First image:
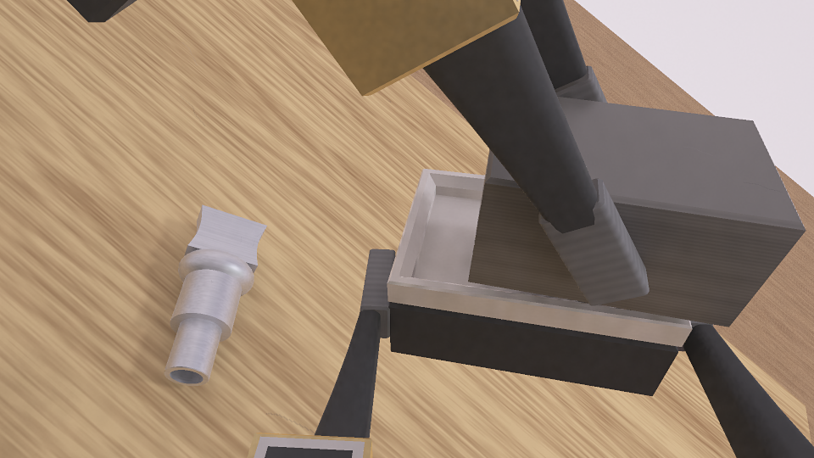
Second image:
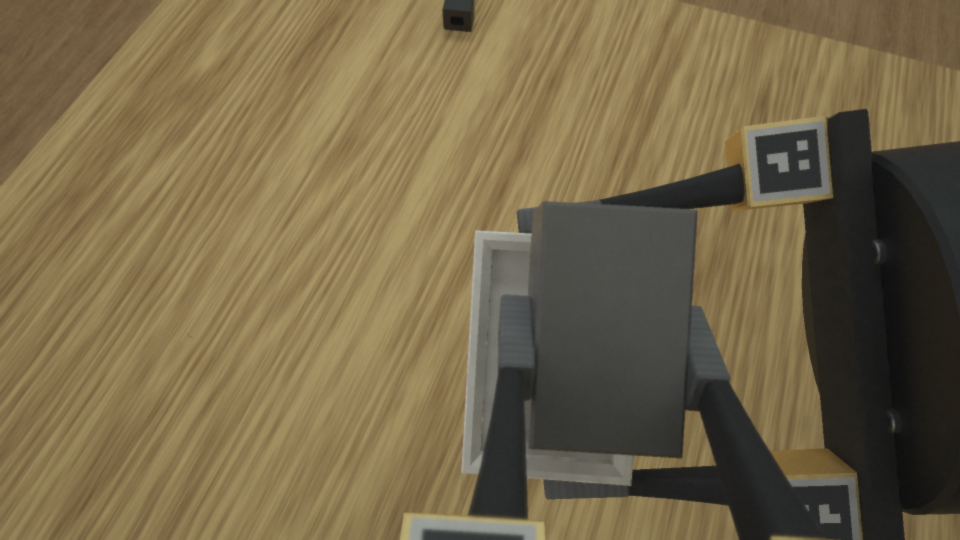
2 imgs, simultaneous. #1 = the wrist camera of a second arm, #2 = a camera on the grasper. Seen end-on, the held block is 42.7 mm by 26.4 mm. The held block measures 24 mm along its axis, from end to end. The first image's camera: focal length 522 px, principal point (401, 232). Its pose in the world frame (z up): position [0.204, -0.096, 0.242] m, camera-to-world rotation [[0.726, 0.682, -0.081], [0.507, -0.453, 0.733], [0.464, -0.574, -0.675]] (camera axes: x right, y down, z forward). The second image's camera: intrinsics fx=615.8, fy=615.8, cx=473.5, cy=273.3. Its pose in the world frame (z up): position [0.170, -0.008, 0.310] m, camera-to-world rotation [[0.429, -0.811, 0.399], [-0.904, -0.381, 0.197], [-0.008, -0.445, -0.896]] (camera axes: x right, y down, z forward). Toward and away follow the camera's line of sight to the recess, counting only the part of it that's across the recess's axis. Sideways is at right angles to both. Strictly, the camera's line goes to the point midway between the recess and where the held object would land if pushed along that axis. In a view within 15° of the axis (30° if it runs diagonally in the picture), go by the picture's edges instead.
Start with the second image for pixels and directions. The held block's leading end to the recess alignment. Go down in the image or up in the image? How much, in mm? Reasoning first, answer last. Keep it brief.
Leading end at (589, 318), recess at (553, 359)
Gap along the axis ≈ 3.5 mm
Pushed straight in, it lands at (587, 316)
Its miss has a component of 42.4 px up in the image
Scale that way ≈ 4.62 px/mm
Offset = 42.4 / 4.62 = 9.2 mm
Answer: down, 9.2 mm

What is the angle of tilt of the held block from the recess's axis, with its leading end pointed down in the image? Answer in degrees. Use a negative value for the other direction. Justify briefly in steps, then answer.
Leading end at (589, 318)
20 mm back along its center line: (609, 328)
If it were straight, that would be at (605, 332)
The difference has a component of 4.6 px up in the image
At about 5.65 px/mm, that's 4.6 / 5.65 = 0.8 mm
Its rear end leans asin(0.8 / 20) = 2° that way, so its leading end points down in the image
Answer: 2

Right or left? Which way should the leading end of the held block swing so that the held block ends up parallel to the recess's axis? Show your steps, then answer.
Leading end at (589, 318)
20 mm back along its center line: (609, 328)
If it were straight, that would be at (605, 332)
The difference has a component of 3.9 px right
At about 5.73 px/mm, that's 3.9 / 5.73 = 0.7 mm
Its rear end leans asin(0.7 / 20) = 2° that way, so its leading end points left
Answer: right
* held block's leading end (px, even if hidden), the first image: (589, 250)
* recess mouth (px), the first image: (535, 234)
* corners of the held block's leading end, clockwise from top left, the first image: (485, 191), (694, 222), (721, 325), (471, 282)
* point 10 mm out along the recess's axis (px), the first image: (543, 195)
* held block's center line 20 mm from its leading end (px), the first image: (624, 165)
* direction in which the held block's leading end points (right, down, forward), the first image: [-0.02, 0.71, 0.71]
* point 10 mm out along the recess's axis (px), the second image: (557, 368)
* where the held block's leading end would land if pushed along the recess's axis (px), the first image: (585, 263)

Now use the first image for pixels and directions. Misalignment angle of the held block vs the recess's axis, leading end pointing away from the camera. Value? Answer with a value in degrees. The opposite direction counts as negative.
1
